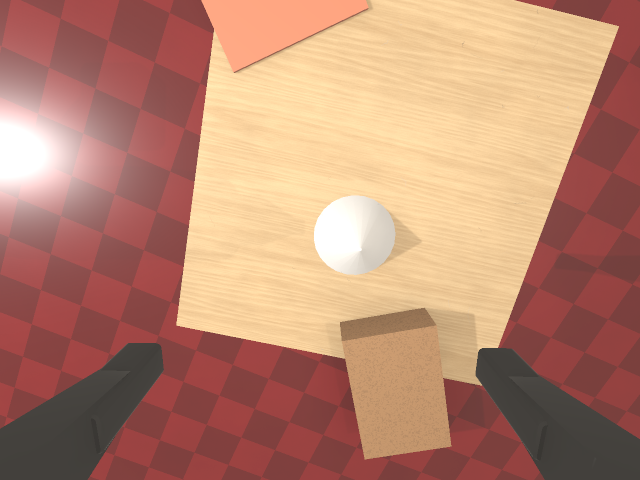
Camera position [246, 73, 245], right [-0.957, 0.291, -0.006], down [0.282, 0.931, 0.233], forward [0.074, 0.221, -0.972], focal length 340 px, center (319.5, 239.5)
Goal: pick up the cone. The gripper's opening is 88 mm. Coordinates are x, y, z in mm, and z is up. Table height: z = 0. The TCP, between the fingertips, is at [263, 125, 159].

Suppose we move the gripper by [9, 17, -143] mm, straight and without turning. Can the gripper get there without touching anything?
Yes.

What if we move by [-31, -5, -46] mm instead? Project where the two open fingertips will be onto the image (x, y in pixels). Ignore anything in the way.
[281, 263] and [500, 266]

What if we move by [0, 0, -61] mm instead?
[223, 281] and [417, 284]

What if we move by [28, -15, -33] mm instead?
[117, 293] and [354, 296]

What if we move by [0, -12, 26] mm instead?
[79, 379] and [521, 385]

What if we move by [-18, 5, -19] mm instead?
[243, 324] and [505, 328]

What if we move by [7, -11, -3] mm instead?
[132, 324] and [440, 329]

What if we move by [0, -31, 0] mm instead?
[117, 257] and [453, 261]

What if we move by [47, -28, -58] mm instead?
[100, 254] and [300, 257]
